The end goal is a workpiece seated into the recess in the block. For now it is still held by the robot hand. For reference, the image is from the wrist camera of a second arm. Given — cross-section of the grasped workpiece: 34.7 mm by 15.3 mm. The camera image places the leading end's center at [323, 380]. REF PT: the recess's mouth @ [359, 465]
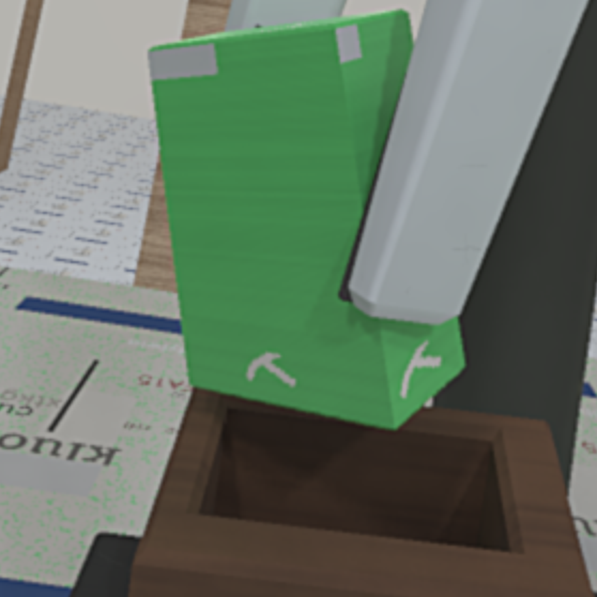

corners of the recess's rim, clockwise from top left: [228, 399], [493, 432], [512, 544], [199, 505]
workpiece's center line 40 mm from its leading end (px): [279, 72]
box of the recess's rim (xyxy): [199, 399, 512, 544]
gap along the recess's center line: 12.5 mm
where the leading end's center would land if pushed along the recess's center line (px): [310, 470]

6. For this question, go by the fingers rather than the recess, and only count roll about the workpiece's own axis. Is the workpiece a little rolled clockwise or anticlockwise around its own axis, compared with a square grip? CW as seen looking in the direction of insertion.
anticlockwise

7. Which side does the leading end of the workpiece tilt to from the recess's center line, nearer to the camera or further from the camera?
nearer

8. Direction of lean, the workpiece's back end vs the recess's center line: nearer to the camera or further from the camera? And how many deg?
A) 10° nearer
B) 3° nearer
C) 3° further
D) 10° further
D

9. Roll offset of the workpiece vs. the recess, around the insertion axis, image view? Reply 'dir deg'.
cw 36

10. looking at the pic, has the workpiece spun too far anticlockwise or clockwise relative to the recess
clockwise

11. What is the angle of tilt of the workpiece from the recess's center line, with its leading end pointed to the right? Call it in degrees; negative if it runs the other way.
+17

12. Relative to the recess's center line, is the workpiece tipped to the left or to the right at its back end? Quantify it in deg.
left, 17°

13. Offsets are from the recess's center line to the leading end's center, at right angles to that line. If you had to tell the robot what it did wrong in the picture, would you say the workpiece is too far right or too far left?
I'd say it's too far left.

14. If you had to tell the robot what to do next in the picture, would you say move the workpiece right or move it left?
I'd say move it right.

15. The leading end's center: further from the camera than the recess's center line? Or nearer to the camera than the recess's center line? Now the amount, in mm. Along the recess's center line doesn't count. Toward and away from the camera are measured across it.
nearer, 2.1 mm
